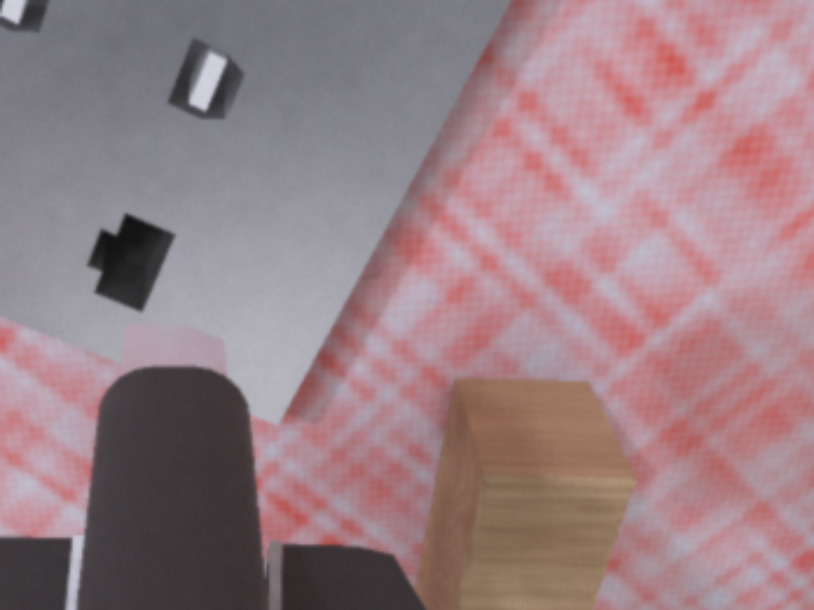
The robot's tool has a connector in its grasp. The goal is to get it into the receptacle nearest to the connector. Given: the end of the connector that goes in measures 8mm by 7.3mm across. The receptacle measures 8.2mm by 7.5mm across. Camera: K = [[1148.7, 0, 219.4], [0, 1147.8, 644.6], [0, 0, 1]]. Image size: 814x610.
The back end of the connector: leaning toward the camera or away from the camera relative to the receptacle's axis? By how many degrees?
Toward, 2°

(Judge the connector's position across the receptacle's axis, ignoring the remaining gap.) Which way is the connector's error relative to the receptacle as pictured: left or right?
Left

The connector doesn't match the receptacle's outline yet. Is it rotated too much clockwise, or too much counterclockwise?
It's rotated too much counterclockwise.

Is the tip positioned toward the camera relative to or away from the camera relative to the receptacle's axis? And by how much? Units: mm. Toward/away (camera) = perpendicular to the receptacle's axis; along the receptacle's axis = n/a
Toward, 0.2 mm

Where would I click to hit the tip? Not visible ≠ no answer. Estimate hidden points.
[175, 373]

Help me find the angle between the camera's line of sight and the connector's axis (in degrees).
27°

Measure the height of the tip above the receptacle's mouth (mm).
72.9 mm

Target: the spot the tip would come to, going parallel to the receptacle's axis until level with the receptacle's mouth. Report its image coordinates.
[189, 81]

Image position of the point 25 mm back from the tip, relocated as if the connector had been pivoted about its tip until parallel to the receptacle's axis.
[165, 580]
